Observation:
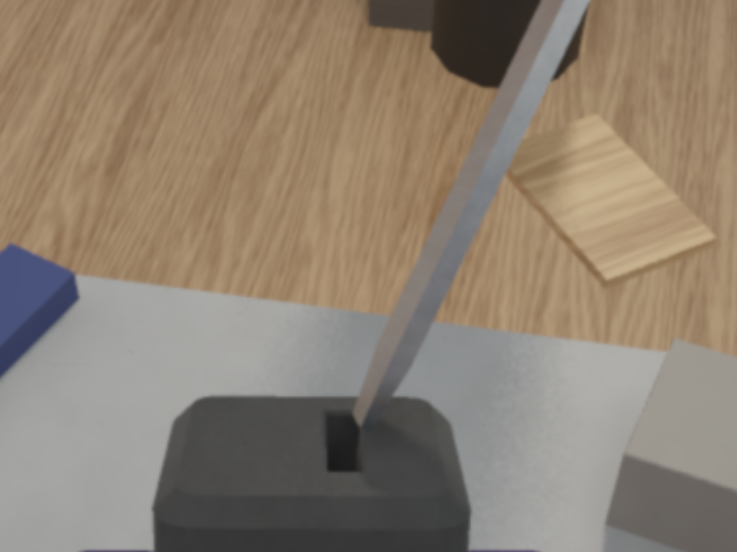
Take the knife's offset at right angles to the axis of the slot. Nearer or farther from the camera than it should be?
farther
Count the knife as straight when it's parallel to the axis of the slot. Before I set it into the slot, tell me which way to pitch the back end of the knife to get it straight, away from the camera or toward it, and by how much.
Toward the camera by 15°
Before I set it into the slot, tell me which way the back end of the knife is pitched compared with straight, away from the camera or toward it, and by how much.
Away from the camera by 15°
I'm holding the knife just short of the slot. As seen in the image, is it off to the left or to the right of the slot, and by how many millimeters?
To the right, 1.8 mm
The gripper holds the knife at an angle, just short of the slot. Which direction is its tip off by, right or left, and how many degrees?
Left, 24 degrees
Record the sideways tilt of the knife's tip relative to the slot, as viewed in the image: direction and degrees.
Left, 24°
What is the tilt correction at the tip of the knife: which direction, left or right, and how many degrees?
Right, 24°
